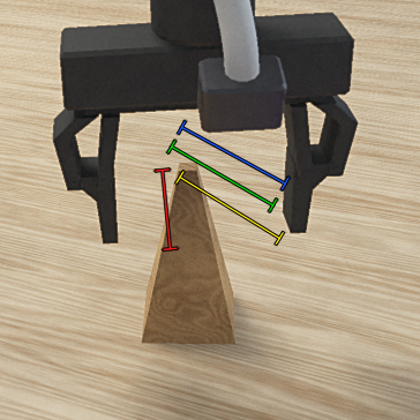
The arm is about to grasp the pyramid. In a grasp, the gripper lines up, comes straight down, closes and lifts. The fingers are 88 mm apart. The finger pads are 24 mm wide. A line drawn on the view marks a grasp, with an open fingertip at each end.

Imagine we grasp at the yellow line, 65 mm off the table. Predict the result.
It slips out as the fingers close.
